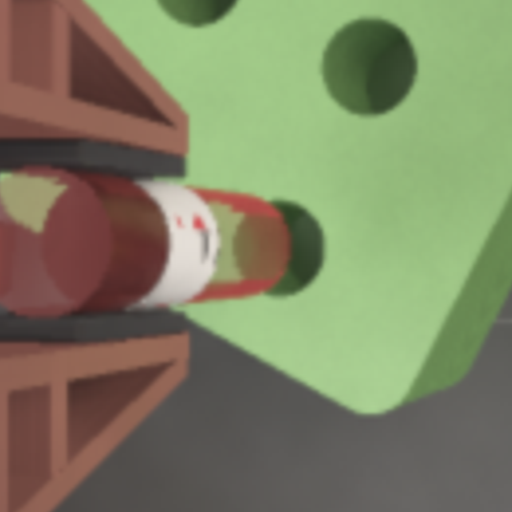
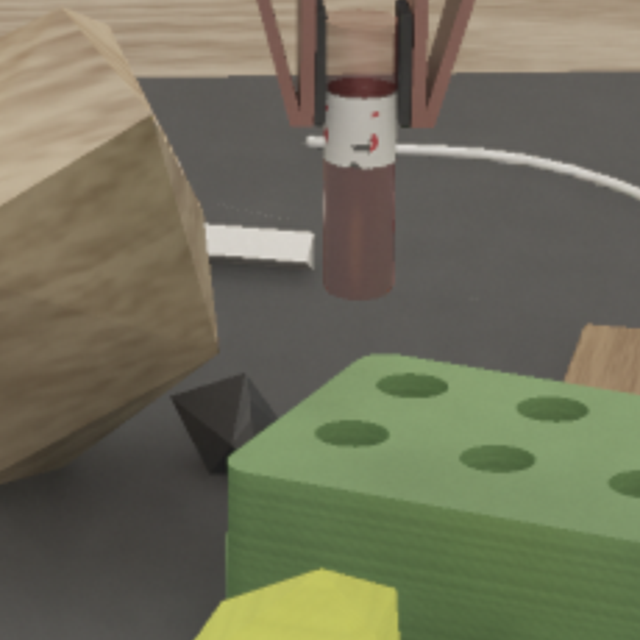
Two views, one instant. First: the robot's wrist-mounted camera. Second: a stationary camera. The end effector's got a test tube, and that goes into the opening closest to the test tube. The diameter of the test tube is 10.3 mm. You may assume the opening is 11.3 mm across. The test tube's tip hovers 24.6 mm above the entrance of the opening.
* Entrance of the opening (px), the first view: [278, 248]
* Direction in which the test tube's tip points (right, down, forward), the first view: [0.14, -0.02, 0.99]
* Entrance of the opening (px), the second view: [352, 433]
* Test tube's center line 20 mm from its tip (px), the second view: [359, 158]
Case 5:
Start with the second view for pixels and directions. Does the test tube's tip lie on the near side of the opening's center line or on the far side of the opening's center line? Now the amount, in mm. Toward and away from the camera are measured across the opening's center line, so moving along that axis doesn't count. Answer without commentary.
5.2 mm to the near side
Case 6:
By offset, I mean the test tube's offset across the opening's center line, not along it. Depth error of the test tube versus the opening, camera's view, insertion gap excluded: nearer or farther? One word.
nearer
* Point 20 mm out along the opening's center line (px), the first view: [210, 246]
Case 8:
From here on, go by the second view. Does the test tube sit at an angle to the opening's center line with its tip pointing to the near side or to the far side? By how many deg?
2 deg to the far side
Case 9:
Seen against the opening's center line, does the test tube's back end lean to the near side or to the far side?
Near side
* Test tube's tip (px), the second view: [357, 289]
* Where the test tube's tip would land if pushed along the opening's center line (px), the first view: [321, 248]
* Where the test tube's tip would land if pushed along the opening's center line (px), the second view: [354, 446]
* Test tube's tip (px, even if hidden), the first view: [242, 245]
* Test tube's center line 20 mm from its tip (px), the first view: [160, 244]
